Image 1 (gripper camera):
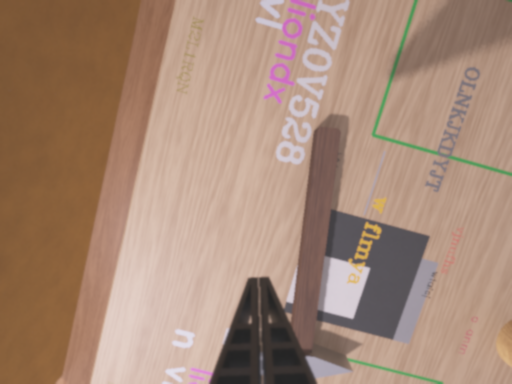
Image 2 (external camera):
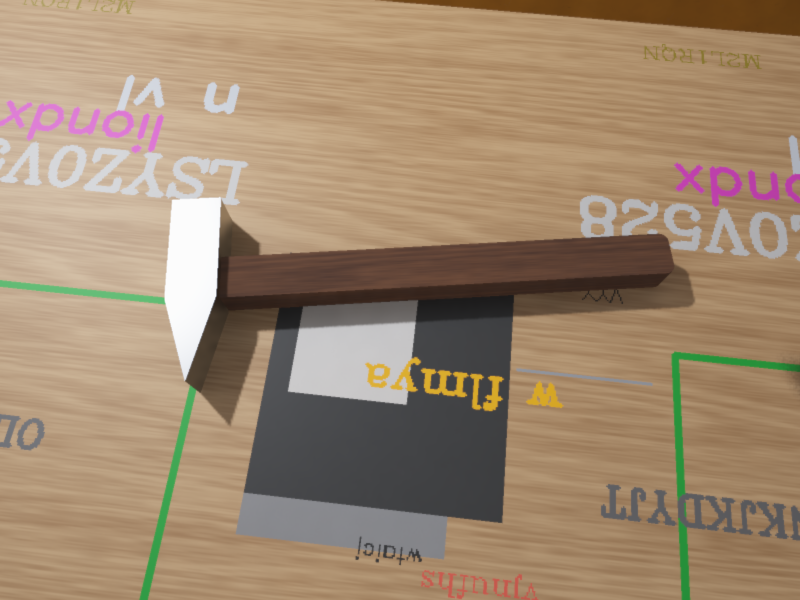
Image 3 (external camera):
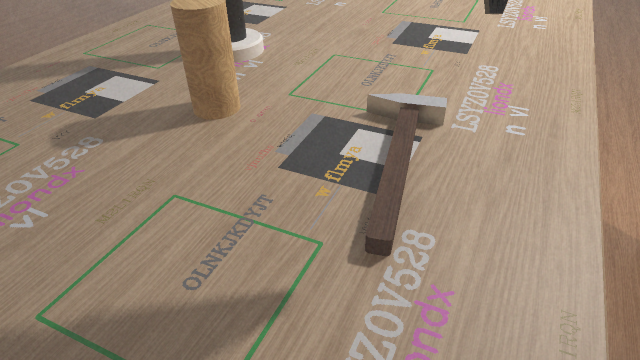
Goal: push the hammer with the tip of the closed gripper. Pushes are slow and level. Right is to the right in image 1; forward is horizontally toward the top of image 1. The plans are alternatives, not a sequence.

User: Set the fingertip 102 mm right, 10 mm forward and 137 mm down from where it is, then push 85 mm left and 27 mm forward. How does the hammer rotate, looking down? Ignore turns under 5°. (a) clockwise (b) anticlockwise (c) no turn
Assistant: b

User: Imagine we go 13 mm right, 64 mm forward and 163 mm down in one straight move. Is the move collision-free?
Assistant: No.

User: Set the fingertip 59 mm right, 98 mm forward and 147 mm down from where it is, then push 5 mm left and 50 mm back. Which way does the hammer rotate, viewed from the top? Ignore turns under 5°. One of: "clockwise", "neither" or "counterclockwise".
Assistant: neither
